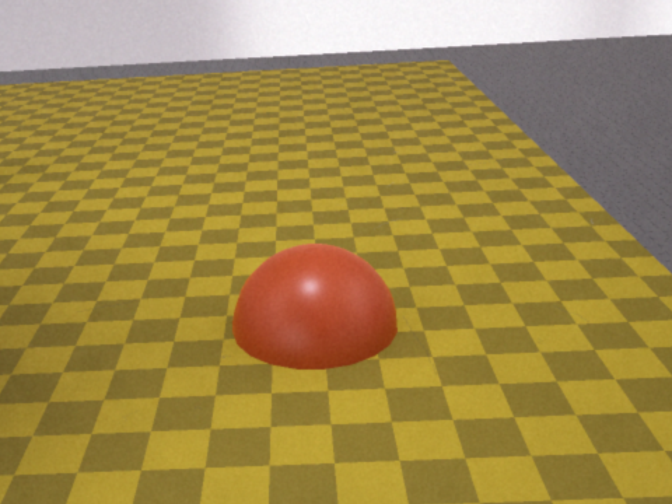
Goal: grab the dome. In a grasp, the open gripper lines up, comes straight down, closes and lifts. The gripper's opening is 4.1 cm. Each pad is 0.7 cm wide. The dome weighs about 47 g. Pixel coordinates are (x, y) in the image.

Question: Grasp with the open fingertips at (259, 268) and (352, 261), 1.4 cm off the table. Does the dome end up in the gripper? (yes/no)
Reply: no
